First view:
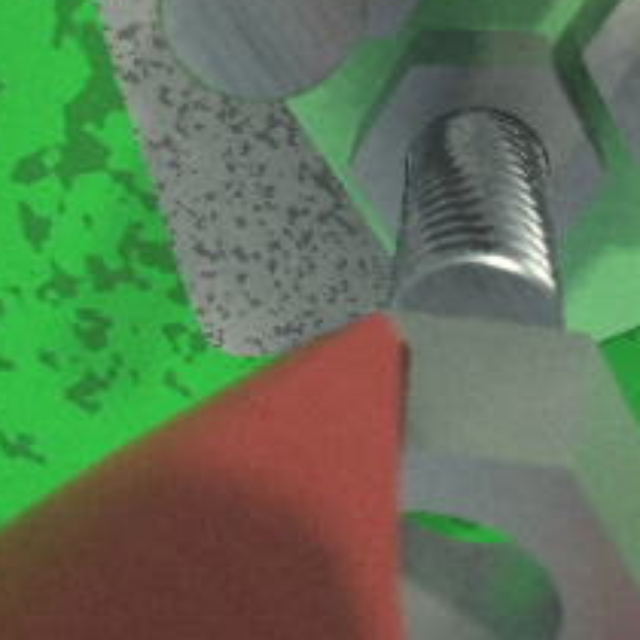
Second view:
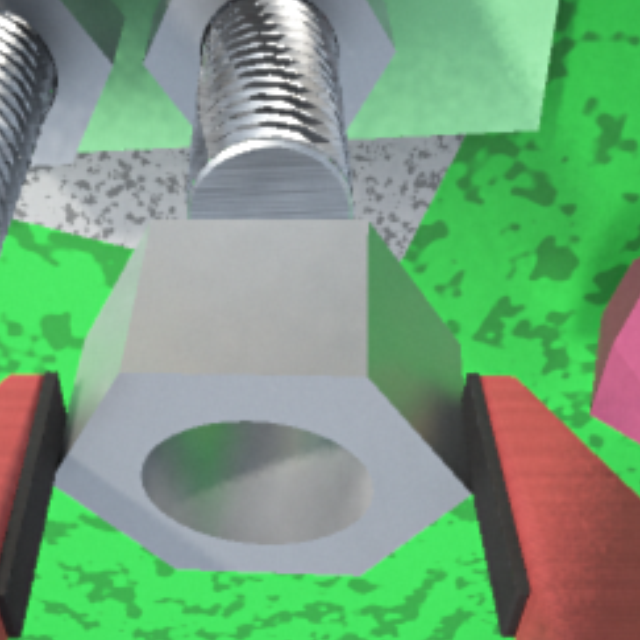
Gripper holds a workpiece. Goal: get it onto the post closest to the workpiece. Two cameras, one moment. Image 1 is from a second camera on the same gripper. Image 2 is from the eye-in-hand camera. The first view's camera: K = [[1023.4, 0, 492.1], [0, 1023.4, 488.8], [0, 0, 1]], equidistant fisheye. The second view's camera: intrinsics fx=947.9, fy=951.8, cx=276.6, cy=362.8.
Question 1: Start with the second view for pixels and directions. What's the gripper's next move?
Swing the workpiece's rear end 4° right and 8° to the near side, pivoting on its leading end. Then slide it straight on.
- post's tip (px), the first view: (474, 334)
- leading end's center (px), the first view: (472, 464)
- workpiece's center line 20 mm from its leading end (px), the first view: (437, 601)
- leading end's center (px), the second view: (270, 339)
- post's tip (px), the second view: (270, 216)
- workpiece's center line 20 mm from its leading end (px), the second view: (257, 485)
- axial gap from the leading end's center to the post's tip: 25.4 mm
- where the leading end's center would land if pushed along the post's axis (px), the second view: (269, 216)
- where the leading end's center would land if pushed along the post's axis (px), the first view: (474, 333)
